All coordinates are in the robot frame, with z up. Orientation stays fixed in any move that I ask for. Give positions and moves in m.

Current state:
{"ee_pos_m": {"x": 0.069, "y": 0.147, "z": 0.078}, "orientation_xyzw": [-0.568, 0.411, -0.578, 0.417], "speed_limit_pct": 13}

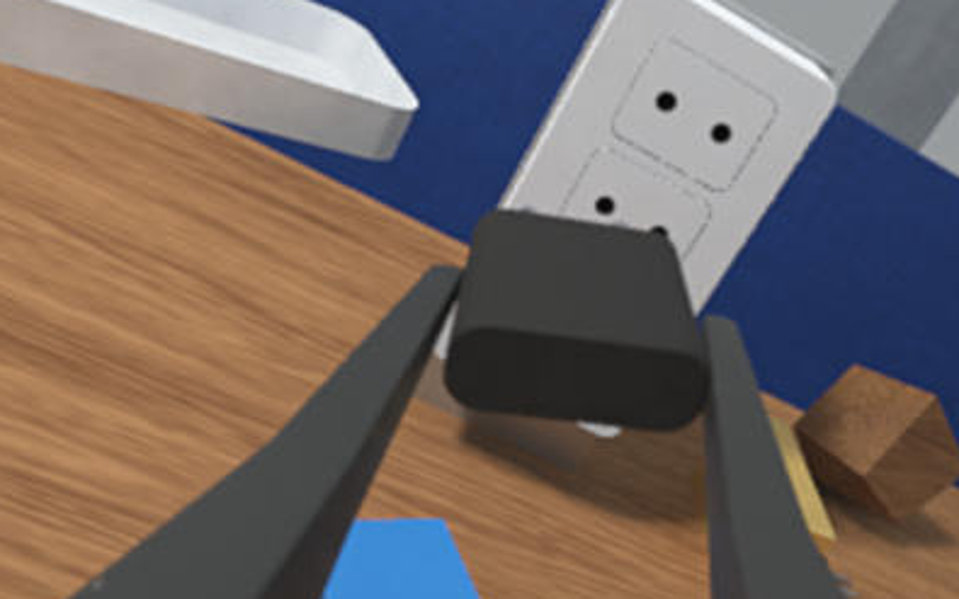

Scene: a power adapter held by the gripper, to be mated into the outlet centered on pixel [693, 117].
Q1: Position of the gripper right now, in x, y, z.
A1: {"x": 0.069, "y": 0.147, "z": 0.078}
